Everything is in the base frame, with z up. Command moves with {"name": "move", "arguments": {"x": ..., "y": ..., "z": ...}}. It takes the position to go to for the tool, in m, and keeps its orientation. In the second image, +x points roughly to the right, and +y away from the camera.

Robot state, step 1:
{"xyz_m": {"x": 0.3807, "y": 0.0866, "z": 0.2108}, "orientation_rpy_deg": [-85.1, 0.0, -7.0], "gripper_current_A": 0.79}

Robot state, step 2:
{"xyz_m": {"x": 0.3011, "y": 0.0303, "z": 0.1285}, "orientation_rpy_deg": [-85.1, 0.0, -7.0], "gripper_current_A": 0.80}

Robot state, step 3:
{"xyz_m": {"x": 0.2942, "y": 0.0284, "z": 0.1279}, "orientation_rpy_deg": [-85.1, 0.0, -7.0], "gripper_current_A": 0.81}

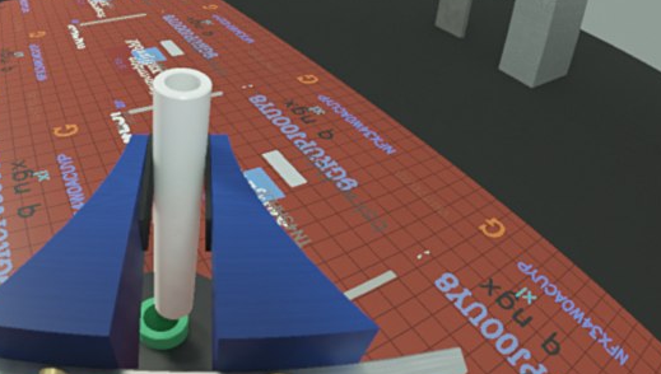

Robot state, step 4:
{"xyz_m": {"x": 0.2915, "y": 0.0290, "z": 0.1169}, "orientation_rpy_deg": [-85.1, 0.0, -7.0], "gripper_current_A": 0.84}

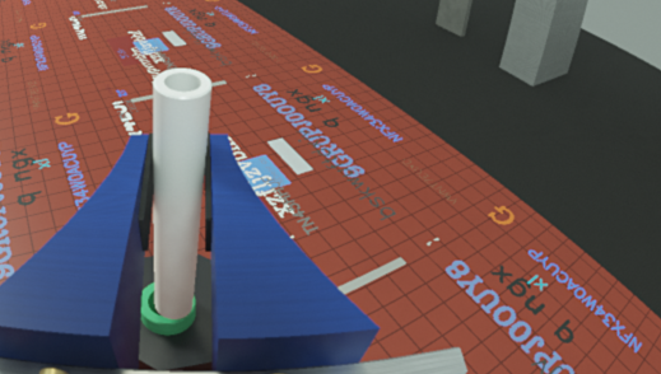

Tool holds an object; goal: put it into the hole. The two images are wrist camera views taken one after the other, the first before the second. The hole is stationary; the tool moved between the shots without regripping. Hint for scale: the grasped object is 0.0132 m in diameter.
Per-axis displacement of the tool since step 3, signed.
{"x": -0.0027, "y": 0.0006, "z": -0.0110}
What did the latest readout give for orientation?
[-85.1, 0.0, -7.0]
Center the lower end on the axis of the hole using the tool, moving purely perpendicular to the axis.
{"name": "move", "arguments": {"x": 0.2892, "y": 0.0341, "z": 0.1169}}
